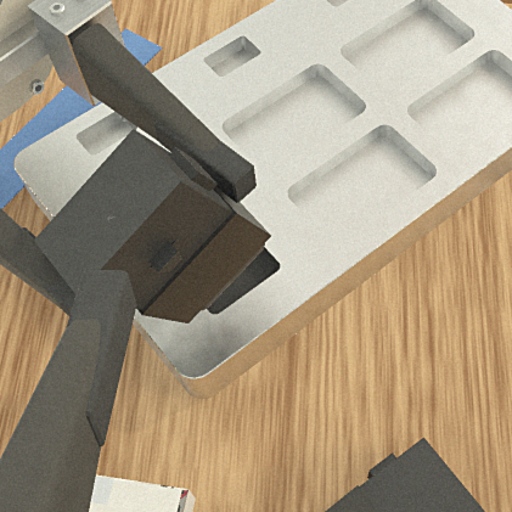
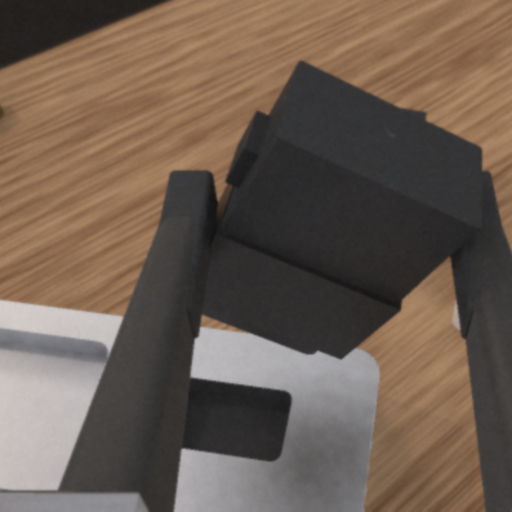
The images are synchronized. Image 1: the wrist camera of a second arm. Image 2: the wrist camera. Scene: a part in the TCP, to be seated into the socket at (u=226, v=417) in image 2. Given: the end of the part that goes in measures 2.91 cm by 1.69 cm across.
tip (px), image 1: x=219, y=261
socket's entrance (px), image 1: x=233, y=273
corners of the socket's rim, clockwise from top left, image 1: x=182, y=280, x=251, y=232, x=283, y=267, x=213, y=317
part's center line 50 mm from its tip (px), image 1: x=126, y=220
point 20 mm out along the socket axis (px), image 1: x=226, y=245
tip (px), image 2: x=261, y=303
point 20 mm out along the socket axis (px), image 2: x=217, y=378
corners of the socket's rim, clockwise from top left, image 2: x=177, y=375, x=294, y=391, x=279, y=463, x=154, y=444
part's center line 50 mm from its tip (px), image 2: x=364, y=172
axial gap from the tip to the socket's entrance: 35.6 mm
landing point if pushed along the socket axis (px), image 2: x=271, y=381
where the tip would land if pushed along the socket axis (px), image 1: x=231, y=310

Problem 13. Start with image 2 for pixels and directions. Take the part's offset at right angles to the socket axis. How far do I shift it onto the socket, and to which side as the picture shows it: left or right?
12.7 mm to the left

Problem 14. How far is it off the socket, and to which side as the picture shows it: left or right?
12.7 mm to the right

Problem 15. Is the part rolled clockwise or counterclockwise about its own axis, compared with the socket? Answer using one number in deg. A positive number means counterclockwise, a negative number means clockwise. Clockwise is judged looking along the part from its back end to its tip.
0.0

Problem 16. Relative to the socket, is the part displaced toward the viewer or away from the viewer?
Away from the viewer

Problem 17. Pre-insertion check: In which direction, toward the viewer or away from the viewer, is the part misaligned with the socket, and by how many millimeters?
Away from the viewer, 7.1 mm

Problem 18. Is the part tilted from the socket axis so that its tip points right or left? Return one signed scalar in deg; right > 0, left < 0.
-23.5

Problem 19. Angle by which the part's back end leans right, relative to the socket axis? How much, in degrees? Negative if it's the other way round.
23.5

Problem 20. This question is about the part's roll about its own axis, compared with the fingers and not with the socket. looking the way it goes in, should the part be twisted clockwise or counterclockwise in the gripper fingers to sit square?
counterclockwise

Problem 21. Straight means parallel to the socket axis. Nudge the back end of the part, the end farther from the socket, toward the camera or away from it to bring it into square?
Away from it

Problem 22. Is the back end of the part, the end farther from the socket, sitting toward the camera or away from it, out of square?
Toward the camera

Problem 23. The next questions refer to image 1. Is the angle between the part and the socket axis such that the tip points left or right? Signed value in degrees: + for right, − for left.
23.0

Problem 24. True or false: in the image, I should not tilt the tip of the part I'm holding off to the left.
False

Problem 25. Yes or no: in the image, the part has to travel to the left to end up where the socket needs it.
No

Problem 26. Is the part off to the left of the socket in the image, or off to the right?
It's off to the left.
